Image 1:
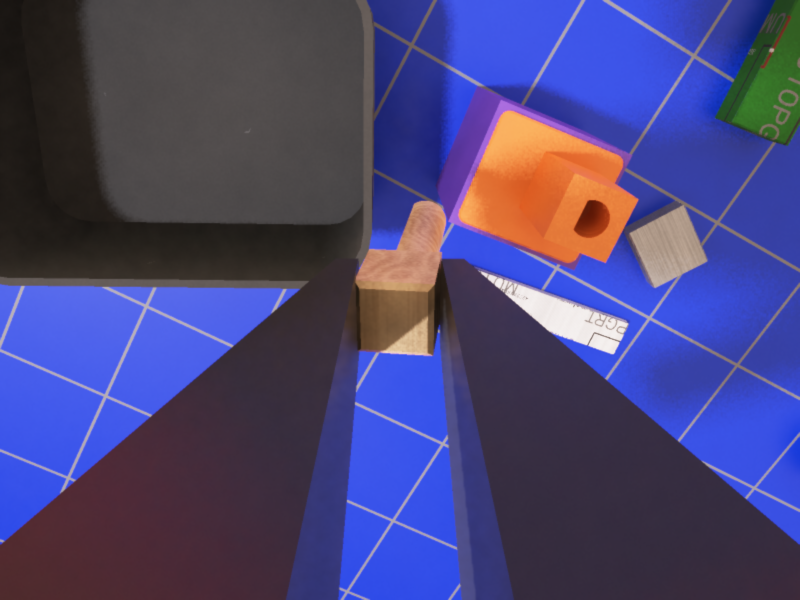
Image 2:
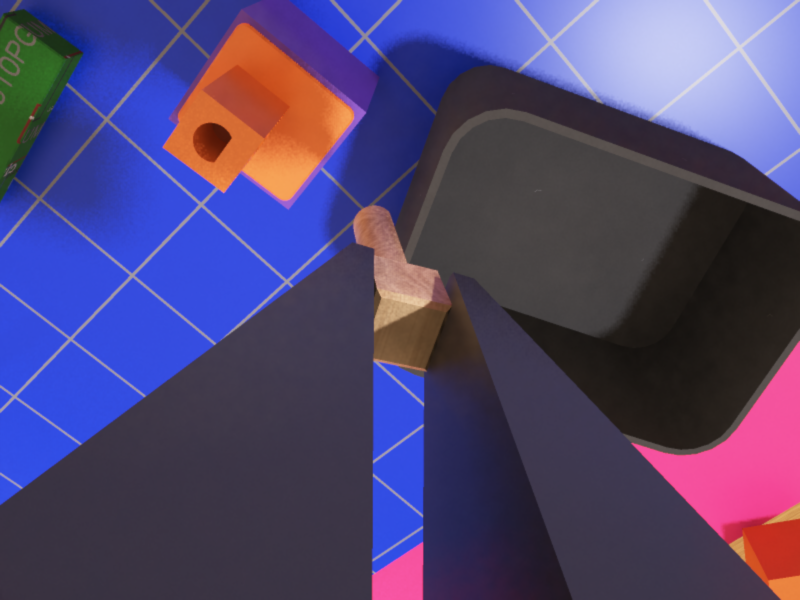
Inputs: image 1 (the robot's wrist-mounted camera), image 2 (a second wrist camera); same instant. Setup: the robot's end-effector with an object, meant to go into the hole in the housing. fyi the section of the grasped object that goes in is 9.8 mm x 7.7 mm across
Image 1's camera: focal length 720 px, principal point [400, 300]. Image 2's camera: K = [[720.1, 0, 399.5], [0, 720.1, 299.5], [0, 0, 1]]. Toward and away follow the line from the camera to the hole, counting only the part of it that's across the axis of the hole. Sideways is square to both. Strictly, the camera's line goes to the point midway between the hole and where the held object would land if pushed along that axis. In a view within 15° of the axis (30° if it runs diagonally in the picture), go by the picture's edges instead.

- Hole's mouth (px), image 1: [590, 219]
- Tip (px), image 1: [425, 220]
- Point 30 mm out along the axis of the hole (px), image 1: [627, 252]
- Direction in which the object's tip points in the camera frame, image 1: [0.13, -0.42, 0.90]
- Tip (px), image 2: [373, 224]
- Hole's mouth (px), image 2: [213, 142]
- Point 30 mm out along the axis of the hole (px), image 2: [174, 181]
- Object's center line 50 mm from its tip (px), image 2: [400, 321]
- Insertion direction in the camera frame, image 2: [0.05, -0.46, 0.89]
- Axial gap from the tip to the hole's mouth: 12.1 mm
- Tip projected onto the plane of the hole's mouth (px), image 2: [377, 207]
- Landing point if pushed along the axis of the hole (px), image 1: [422, 208]
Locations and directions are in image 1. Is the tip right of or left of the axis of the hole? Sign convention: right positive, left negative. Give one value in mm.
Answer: -43.6
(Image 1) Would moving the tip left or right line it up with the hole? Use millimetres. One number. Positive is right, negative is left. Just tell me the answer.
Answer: 43.6
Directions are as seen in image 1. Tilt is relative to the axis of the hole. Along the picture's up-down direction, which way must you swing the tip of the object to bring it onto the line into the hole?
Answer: Downward
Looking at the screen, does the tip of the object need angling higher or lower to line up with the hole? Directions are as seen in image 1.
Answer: Lower
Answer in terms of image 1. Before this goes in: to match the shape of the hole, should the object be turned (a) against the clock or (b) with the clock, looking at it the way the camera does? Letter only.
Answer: b
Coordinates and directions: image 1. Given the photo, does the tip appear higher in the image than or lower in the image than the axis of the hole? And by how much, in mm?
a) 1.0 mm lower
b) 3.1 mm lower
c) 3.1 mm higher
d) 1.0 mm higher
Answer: c
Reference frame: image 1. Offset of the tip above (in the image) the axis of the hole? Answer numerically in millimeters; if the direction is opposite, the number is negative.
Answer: 3.1
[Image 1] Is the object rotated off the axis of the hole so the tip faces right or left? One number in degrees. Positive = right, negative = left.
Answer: 9.1
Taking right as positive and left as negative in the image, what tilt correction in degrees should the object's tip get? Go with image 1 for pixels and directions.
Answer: -9.1°
